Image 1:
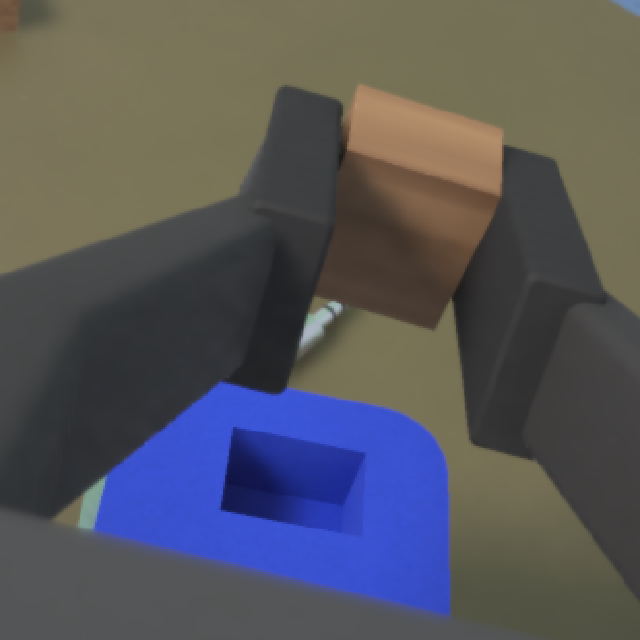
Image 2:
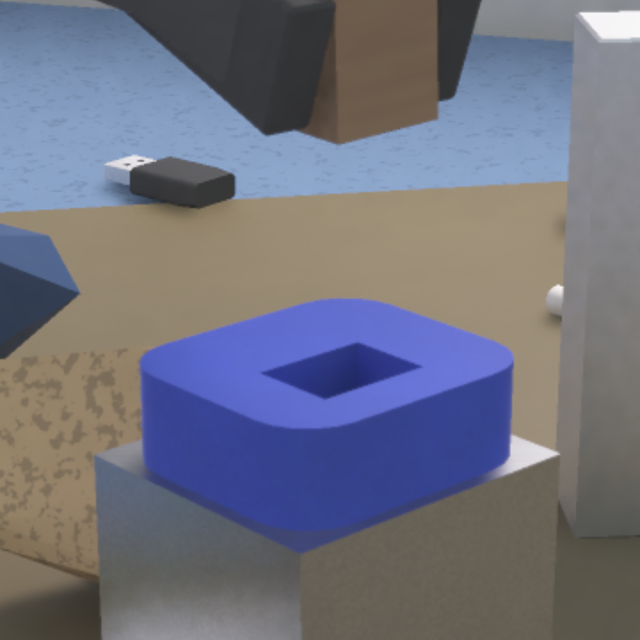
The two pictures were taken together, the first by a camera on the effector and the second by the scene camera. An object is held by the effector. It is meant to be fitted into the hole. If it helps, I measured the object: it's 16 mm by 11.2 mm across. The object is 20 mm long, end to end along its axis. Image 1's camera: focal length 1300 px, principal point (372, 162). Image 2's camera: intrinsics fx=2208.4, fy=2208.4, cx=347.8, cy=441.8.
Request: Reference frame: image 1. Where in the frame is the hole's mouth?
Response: (295, 480)

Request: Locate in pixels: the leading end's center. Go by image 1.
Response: (368, 275)

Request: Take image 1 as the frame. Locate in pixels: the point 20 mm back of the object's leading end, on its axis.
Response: (427, 140)

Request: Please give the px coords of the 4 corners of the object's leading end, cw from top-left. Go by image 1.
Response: (306, 221), (439, 261), (434, 331), (292, 289)

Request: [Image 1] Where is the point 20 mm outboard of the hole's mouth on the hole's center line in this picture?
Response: (334, 377)

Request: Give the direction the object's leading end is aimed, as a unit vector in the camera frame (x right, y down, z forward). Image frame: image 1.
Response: [-0.30, 0.73, 0.61]

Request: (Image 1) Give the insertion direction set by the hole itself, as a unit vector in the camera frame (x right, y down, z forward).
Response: [-0.26, 0.74, 0.62]

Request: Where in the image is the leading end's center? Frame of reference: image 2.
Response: (360, 123)

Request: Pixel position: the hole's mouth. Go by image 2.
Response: (341, 369)

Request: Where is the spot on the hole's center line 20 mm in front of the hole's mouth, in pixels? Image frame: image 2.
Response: (342, 223)

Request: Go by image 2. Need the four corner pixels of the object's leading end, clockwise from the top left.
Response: (281, 126), (380, 102), (438, 119), (338, 145)

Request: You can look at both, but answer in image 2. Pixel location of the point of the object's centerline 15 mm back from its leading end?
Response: (357, 3)

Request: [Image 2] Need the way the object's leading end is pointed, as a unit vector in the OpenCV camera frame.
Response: [0.03, 0.91, 0.41]

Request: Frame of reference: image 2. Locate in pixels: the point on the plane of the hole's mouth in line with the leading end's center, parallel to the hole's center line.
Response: (358, 377)

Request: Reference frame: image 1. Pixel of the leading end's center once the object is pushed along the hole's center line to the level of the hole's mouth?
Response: (299, 458)

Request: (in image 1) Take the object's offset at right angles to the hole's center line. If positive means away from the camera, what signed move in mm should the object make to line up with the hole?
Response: -3.4 mm

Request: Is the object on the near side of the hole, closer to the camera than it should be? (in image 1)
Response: No

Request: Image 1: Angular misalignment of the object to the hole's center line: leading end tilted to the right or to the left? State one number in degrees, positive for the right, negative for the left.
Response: -2

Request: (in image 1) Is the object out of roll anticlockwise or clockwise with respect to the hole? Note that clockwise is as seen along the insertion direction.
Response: Clockwise

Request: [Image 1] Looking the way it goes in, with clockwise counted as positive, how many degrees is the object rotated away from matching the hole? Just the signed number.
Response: +3
